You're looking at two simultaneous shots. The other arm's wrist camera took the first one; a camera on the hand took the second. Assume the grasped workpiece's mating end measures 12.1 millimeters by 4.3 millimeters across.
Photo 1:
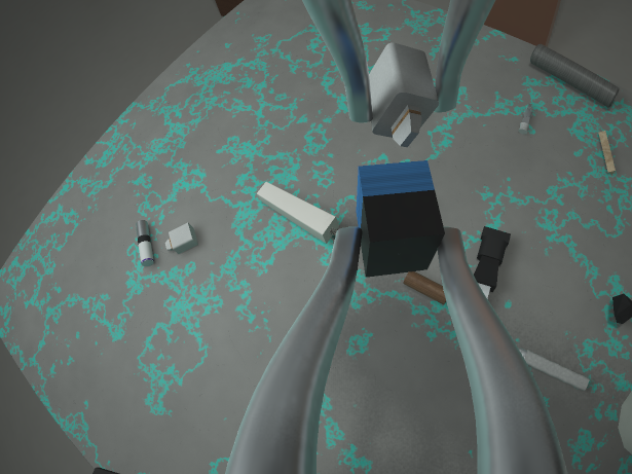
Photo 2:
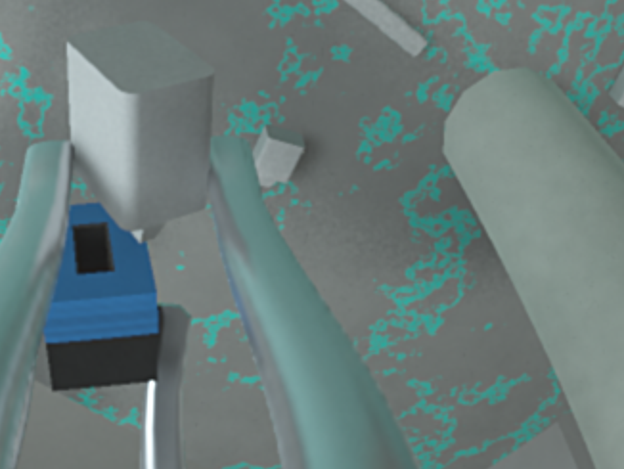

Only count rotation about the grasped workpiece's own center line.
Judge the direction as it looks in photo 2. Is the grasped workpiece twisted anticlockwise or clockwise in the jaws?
anticlockwise
